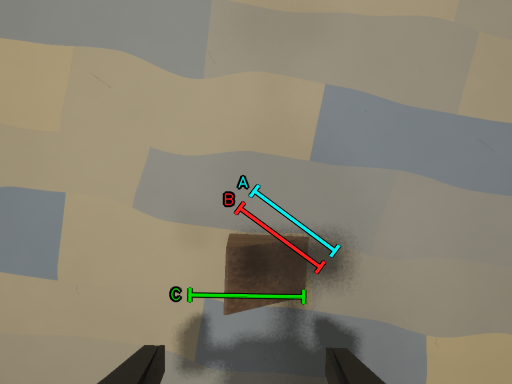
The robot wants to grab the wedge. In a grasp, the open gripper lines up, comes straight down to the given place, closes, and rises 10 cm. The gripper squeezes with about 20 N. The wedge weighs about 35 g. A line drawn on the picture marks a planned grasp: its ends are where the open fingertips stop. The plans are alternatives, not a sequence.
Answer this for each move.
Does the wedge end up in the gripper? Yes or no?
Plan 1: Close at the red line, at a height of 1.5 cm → No
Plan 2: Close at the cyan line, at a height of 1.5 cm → No
